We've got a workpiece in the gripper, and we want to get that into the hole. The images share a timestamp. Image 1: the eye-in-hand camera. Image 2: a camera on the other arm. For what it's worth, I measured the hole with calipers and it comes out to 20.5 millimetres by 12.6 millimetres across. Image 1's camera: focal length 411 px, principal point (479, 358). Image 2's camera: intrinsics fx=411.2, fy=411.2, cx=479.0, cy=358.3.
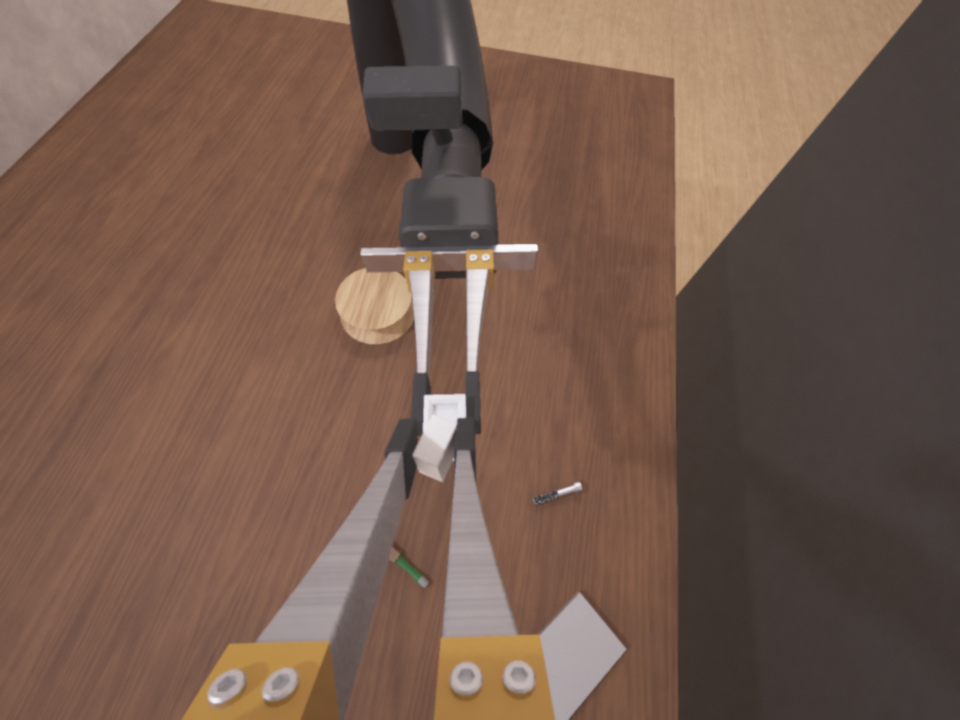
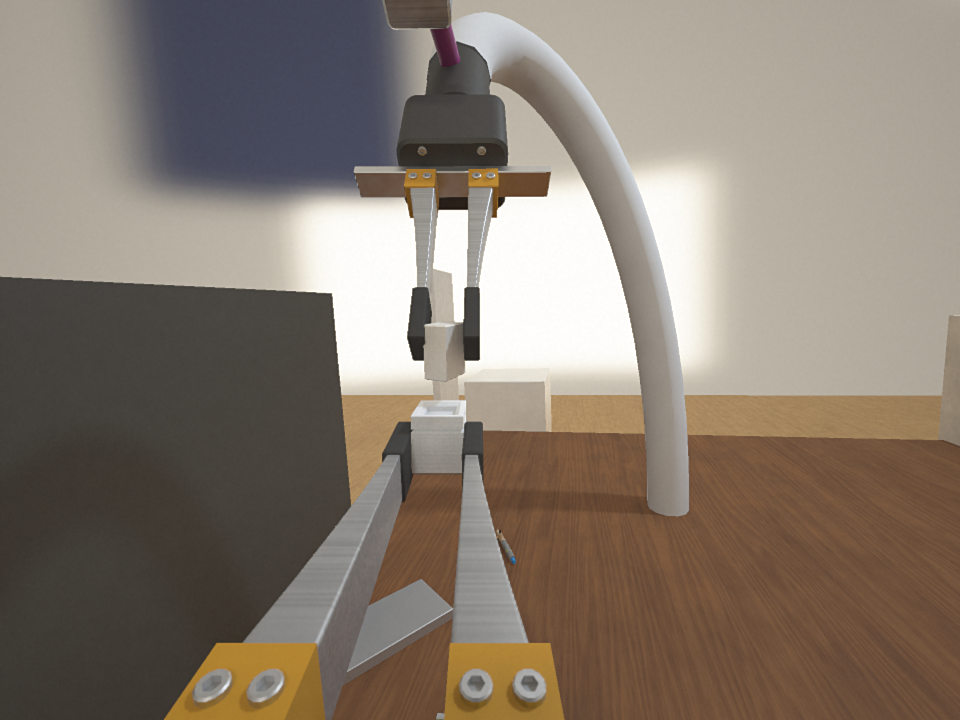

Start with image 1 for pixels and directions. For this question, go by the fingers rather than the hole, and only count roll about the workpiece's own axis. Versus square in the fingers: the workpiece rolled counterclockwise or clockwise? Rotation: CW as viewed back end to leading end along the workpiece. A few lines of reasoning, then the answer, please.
Across its leading end, its midline runs from (430, 453) to (450, 461)
Square in the fingers, that would run from (429, 457) to (451, 457)
So it's rolled about 24° clockwise
So: clockwise

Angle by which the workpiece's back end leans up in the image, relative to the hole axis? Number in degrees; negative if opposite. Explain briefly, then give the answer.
Leading end at (440, 457)
20 mm back along its center line: (436, 443)
If it were straight, that would be at (436, 446)
The difference has a component of 3.5 px up in the image
At about 2.49 px/mm, that's 3.5 / 2.49 = 1.4 mm
Its back end leans asin(1.4 / 20) = 4° that way, so its leading end points down in the image
So: 4

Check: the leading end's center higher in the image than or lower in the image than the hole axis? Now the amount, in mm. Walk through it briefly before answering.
Leading end at (440, 457), hole at (444, 422)
Gap along the axis ≈ 10.1 mm
Pushed straight in, it lands at (442, 462)
Its miss has a component of 39.9 px down in the image
Scale that way ≈ 2.09 px/mm
Offset = 39.9 / 2.09 = 19.1 mm
So: lower, 19.1 mm

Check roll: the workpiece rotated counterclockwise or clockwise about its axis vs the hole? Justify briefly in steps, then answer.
Across its leading end, its midline runs from (430, 453) to (450, 461)
Matched to the hole, that would run from (429, 457) to (451, 457)
So it's rolled about 24° clockwise
So: clockwise
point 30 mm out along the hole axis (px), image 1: (438, 401)
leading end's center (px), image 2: (445, 376)
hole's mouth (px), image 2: (440, 407)
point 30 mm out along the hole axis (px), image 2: (439, 335)
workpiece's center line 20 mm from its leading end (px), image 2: (445, 333)
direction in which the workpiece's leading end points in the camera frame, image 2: [0.00, 0.98, 0.18]
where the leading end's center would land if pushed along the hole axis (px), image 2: (445, 398)
